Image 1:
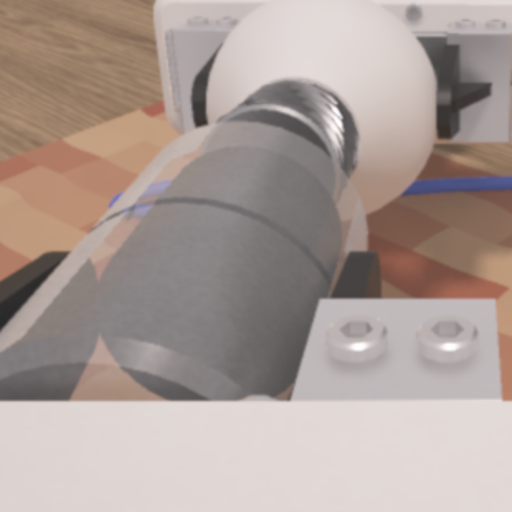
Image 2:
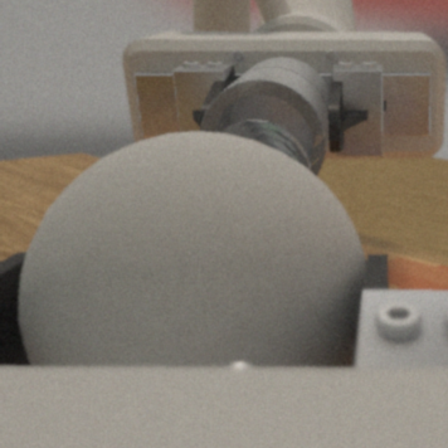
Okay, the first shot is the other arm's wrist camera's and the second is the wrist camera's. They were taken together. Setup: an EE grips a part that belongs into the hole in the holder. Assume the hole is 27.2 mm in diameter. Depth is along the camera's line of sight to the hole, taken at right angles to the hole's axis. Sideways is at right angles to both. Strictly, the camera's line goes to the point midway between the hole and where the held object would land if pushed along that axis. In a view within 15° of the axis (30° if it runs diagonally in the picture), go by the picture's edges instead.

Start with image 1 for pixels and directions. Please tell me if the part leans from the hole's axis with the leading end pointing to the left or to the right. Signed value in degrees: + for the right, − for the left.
-4

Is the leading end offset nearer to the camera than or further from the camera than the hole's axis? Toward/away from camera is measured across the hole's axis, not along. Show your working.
Image 1: leading end at (268, 175), hole at (252, 230)
Image 2: leading end at (260, 167), hole at (263, 143)
Let g be the gap along the axis, d the offset away from image 1's camera, and s the offset to the right in image 1
s ≈ -1.7 mm
In image 1 it looks 10.0 mm out along the axis: 0.49 g - 0.87 d - 0.01 s = 10.0
In image 2 it looks 5.6 mm out along the axis: 0.27 g + 0.44 d + 0.86 s = 5.6
Solving: g = 23.4 mm, d = 1.7 mm
=> further

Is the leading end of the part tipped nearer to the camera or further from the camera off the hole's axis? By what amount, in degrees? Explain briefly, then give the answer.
Leading end at (268, 175)
50 mm back along its center line: (319, 115)
If it were straight, that would be at (313, 91)
The difference has a component of 17.5 px further from the camera
At about 4.09 px/mm, that's 17.5 / 4.09 = 4.3 mm
Its back end leans asin(4.3 / 50) = 5° that way, so its leading end points nearer to the camera
=> nearer, 5 degrees
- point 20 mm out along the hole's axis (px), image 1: (278, 179)
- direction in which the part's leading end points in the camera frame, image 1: [-0.02, 0.34, -0.94]
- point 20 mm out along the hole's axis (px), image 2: (252, 162)
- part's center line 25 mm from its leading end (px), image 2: (242, 211)
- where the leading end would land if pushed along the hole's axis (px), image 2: (271, 145)
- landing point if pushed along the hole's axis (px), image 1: (237, 234)

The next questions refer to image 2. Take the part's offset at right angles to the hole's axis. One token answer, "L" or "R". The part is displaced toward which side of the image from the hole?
R

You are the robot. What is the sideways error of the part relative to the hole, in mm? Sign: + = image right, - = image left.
+2.3 mm
